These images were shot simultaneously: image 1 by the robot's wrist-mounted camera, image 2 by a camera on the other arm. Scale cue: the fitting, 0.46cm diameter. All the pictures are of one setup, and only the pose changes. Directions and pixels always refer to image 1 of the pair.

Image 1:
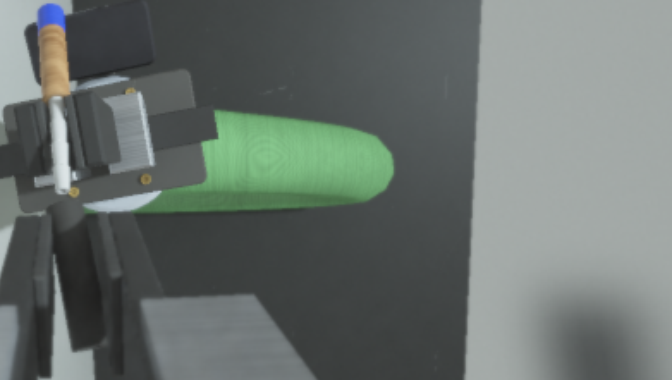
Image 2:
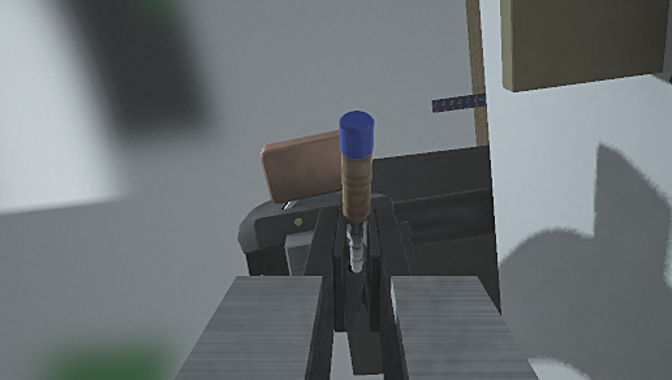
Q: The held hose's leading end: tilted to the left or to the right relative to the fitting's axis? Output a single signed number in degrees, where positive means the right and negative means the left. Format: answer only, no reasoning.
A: -7
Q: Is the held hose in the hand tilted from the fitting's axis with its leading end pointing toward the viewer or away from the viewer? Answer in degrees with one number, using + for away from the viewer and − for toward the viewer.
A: -8
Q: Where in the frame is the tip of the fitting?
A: [62, 191]

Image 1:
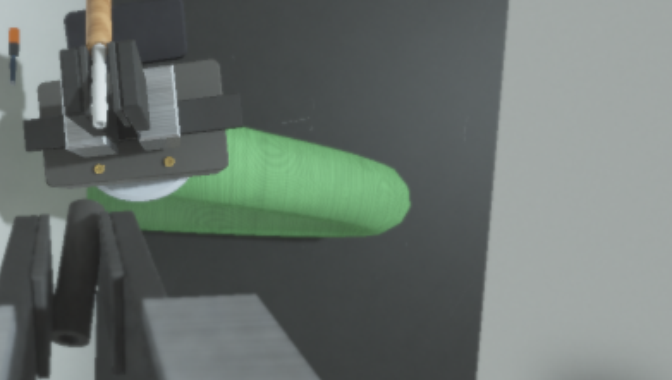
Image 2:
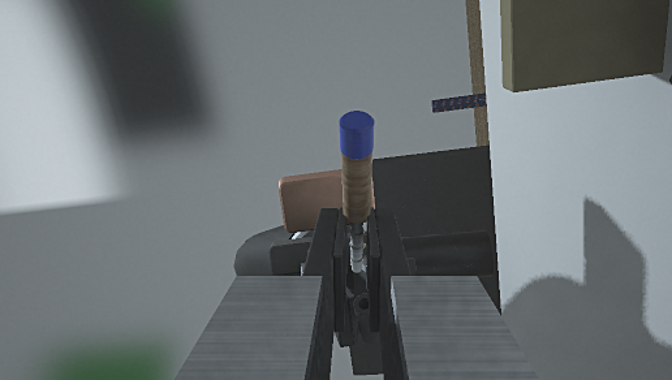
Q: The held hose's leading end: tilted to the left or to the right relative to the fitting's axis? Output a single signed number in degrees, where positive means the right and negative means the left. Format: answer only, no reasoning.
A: 6
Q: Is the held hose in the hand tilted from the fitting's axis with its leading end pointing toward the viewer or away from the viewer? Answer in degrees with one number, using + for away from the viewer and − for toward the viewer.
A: 4
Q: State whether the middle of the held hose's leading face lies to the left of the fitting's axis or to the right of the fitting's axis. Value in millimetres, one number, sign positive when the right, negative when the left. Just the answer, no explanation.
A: -3
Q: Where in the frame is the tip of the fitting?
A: [99, 124]

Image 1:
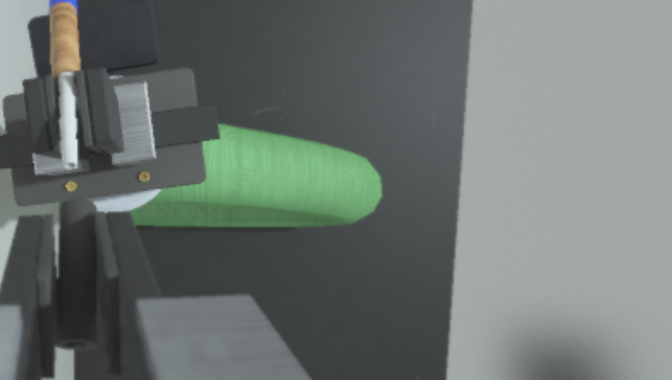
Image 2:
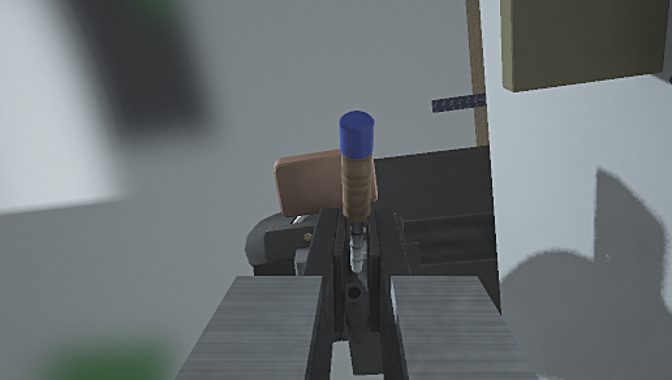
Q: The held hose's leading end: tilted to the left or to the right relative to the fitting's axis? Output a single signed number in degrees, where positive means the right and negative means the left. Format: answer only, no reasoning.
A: 3
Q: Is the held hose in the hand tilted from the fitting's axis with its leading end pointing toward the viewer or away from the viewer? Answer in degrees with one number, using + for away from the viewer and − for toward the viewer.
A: -1
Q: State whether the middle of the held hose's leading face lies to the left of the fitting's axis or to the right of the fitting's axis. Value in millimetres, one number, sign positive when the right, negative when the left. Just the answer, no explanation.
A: 2
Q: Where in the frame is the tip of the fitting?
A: [70, 165]
